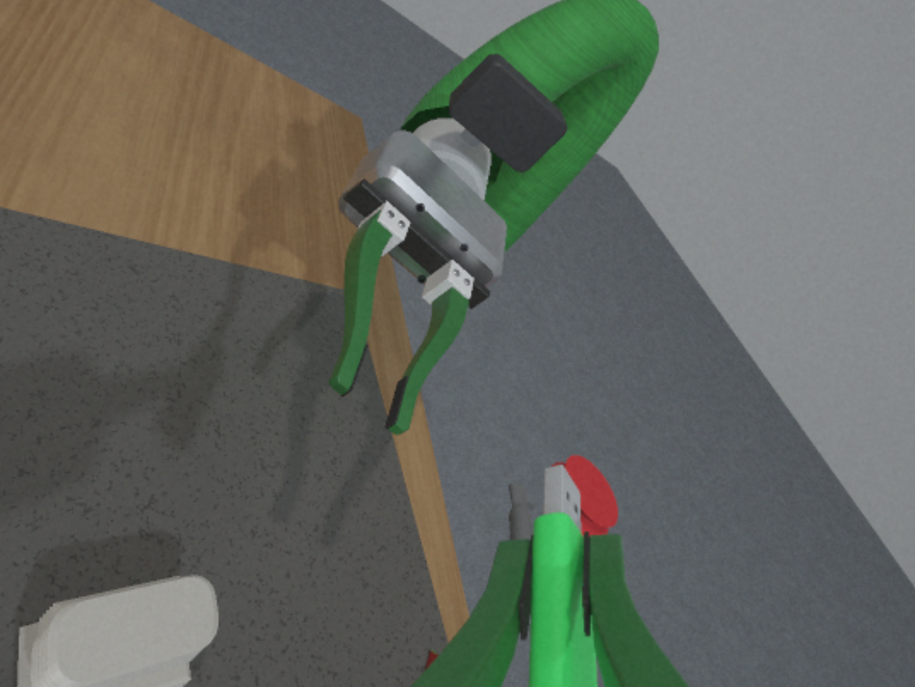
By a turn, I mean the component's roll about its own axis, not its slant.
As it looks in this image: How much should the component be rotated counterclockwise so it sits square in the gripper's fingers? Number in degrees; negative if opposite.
-16
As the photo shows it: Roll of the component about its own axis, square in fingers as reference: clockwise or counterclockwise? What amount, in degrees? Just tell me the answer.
16 degrees counterclockwise
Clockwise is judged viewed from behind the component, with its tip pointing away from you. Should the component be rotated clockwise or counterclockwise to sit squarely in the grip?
Clockwise
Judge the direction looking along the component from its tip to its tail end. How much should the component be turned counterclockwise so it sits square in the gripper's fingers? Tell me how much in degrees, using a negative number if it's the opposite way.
16
